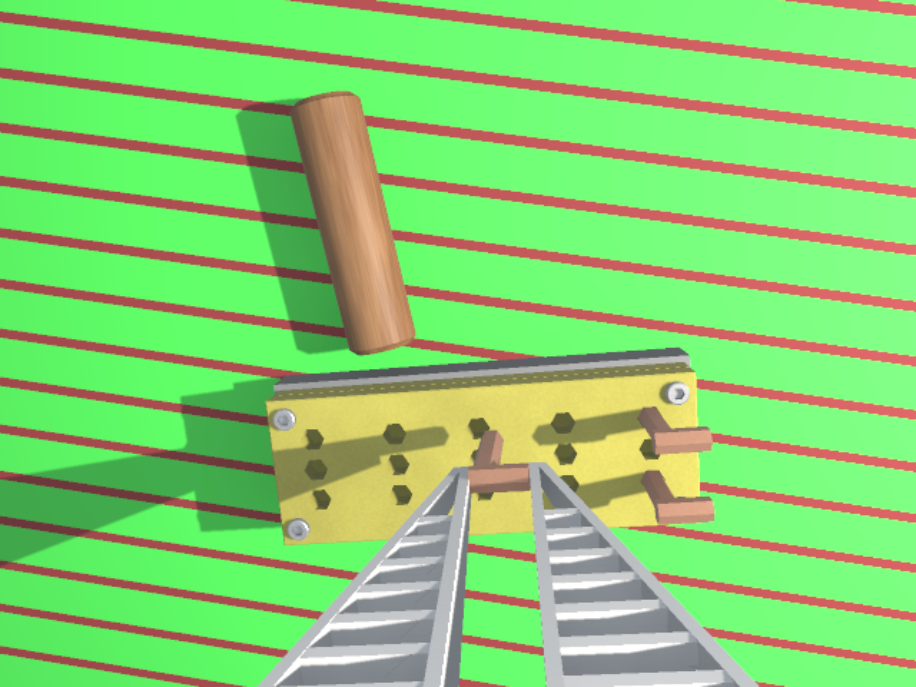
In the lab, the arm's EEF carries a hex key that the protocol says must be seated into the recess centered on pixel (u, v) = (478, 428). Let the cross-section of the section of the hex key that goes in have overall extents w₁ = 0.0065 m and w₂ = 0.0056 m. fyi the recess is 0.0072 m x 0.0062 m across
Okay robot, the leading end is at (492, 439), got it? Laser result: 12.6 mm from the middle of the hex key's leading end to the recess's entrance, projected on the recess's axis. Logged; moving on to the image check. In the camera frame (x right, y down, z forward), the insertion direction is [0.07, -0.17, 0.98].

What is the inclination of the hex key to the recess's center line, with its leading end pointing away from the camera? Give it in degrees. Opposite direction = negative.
0

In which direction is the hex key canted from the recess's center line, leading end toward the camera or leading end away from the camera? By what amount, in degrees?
0 deg

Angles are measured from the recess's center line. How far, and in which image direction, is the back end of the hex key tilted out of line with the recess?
2° to the left

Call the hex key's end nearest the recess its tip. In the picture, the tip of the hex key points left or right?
right

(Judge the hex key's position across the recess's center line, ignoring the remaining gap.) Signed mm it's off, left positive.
-4.3 mm

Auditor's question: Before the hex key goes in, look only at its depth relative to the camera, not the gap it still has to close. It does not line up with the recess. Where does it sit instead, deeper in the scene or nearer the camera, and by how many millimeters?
Nearer the camera, 1.0 mm

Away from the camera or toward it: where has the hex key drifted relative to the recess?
Toward it

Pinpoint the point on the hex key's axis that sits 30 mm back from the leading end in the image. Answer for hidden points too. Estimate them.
(483, 478)

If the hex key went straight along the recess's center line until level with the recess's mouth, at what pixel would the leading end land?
(493, 427)
